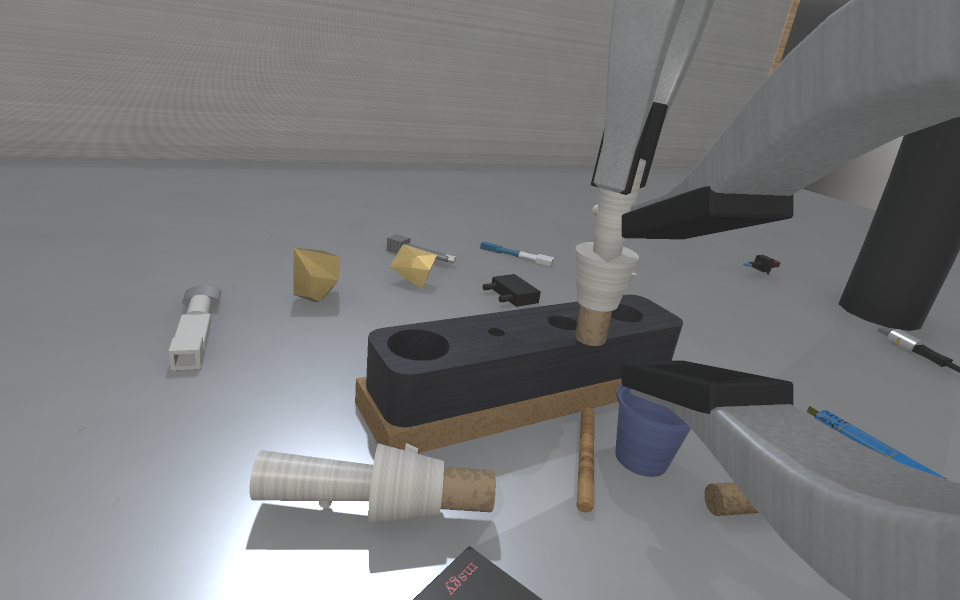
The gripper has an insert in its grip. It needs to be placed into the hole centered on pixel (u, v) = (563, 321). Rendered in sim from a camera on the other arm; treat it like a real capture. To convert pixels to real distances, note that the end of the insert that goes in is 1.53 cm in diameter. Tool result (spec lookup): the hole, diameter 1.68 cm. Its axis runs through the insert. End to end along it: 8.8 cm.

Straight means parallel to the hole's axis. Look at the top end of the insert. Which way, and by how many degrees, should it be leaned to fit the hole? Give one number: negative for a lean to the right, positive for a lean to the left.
-2°
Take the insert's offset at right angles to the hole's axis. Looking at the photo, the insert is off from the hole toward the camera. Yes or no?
Yes
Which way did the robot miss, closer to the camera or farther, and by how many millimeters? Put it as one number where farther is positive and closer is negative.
-17.1 mm
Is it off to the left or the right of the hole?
right
